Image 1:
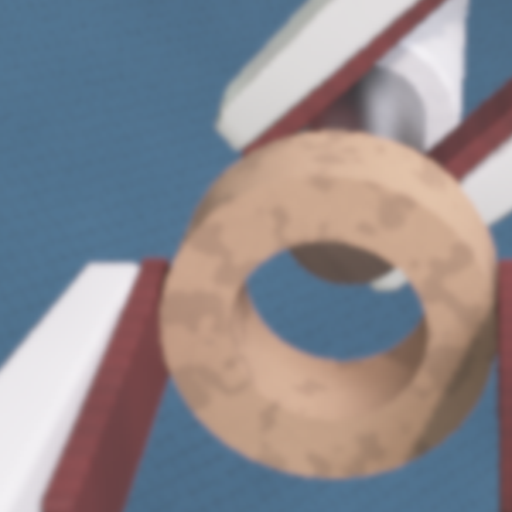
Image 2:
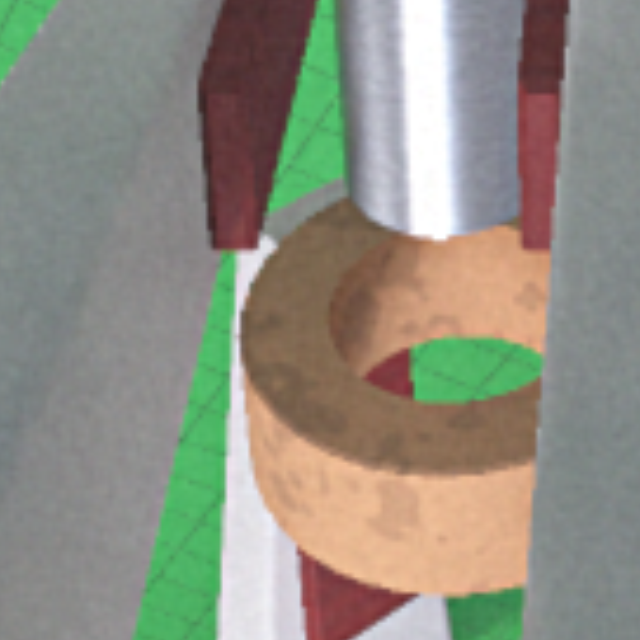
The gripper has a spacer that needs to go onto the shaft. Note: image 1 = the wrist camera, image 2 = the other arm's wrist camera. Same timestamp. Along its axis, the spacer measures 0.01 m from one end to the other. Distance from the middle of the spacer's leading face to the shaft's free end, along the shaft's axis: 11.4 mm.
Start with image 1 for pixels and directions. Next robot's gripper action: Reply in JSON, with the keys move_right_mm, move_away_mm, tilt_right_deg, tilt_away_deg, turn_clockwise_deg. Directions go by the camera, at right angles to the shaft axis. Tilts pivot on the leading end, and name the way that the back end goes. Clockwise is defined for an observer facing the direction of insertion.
{"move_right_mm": -0.1, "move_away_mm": -0.1, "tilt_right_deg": 0, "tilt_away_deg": 0, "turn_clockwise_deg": 0}
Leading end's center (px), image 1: x=339, y=278
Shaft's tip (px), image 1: x=348, y=223
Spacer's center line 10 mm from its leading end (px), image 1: x=328, y=331
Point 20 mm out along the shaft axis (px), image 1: x=329, y=323
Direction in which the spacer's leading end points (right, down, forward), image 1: [0.03, -0.34, 0.94]
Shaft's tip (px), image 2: x=448, y=166
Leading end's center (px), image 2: x=456, y=307
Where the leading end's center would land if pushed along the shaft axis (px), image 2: x=449, y=166
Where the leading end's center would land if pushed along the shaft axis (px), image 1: x=349, y=224
